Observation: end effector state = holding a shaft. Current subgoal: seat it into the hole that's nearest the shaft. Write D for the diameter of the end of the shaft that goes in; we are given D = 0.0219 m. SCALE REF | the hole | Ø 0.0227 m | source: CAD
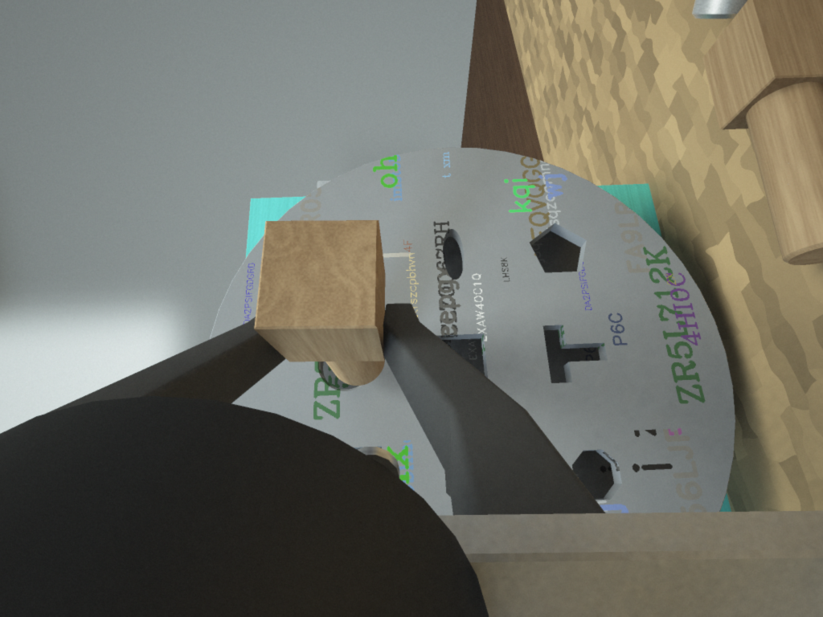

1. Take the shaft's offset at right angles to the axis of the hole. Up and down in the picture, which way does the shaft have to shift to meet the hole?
Up

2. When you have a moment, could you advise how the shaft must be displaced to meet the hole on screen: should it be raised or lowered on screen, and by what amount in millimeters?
Raised, 0.8 mm

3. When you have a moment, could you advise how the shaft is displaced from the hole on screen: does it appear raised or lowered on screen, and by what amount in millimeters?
Lowered, 0.8 mm

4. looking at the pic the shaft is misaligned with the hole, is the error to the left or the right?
to the right
